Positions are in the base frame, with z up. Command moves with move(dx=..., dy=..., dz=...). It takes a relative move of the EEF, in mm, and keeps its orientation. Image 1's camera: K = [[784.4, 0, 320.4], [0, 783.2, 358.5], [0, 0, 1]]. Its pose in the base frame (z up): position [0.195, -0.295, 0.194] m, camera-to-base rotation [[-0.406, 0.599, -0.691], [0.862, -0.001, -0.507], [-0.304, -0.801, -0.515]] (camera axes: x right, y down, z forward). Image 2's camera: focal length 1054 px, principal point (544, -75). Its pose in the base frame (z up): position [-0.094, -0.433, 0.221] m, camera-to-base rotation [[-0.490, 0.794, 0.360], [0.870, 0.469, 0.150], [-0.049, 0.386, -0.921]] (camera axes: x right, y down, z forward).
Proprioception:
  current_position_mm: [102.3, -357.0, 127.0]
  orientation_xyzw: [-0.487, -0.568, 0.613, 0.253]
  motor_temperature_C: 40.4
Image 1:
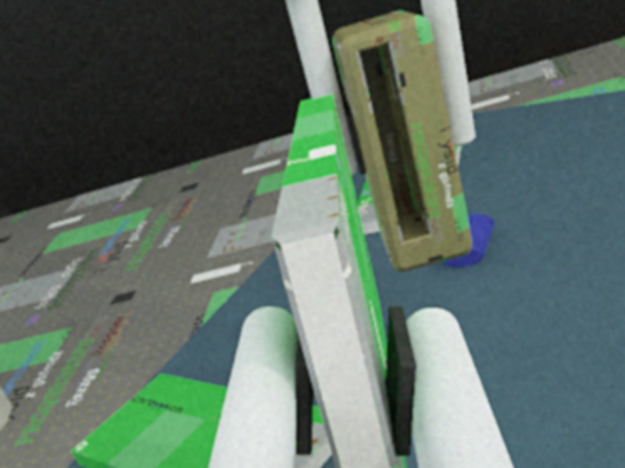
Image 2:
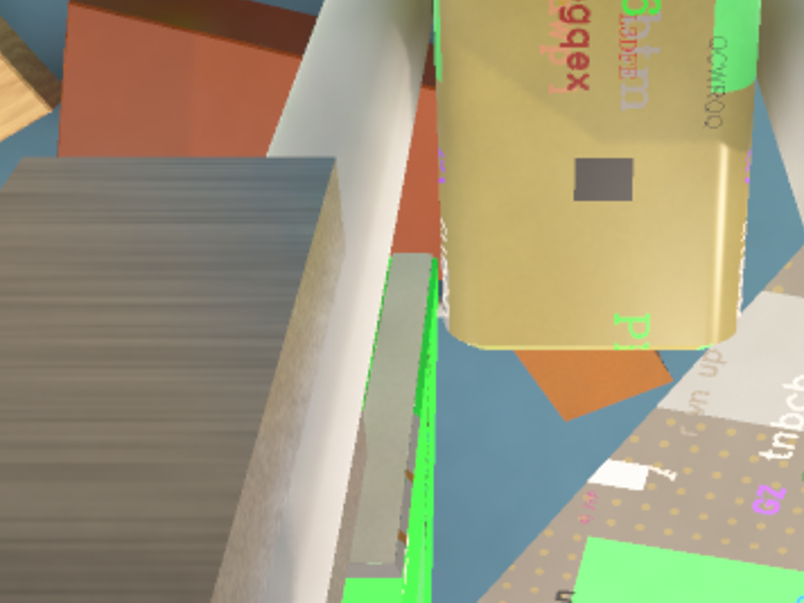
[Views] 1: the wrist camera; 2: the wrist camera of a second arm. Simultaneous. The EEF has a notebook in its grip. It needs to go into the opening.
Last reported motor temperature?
40.4 C
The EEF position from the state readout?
[102.3, -357.0, 127.0]
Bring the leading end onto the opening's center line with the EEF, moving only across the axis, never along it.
move(dx=-10.8, dy=18.3, dz=2.7)
